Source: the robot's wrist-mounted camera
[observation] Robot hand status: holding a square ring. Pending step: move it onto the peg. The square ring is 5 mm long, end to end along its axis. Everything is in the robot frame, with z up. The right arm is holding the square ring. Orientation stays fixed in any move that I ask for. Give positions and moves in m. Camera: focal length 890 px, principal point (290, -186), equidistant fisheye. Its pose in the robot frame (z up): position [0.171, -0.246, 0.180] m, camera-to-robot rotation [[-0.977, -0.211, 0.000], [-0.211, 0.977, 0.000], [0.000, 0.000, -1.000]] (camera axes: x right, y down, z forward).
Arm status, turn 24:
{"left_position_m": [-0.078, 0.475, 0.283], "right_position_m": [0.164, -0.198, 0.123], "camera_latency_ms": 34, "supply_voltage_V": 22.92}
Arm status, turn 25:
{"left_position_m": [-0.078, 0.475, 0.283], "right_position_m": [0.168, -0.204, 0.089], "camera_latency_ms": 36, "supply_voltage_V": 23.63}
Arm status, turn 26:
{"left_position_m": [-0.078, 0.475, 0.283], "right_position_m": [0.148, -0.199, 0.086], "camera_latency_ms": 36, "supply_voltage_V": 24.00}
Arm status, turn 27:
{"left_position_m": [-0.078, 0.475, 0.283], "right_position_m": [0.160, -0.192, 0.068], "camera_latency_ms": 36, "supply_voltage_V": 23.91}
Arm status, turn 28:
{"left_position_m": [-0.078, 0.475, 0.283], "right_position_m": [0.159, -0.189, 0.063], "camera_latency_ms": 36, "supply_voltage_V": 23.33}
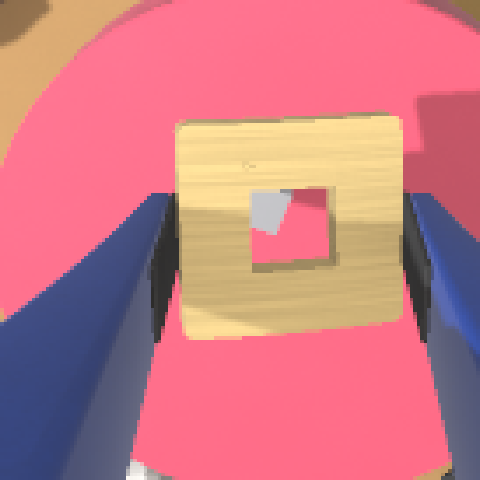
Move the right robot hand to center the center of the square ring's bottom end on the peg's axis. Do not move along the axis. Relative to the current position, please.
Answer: [0.003, 0.010, 0.000]
